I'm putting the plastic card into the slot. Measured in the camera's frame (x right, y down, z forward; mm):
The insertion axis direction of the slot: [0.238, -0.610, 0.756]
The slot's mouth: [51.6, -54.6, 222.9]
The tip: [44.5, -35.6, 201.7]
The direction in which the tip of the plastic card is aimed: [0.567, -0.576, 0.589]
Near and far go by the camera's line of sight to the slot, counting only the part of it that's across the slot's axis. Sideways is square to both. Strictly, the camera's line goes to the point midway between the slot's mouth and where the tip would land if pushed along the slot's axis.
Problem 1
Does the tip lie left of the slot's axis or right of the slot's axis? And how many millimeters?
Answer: Left, 0.1 mm
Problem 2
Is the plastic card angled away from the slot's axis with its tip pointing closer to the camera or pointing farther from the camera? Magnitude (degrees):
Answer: Closer, 4.7°
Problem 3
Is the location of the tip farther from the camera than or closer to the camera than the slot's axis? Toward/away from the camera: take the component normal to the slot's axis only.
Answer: Farther
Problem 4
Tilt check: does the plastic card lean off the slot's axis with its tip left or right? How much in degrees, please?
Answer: Right, 20.8°
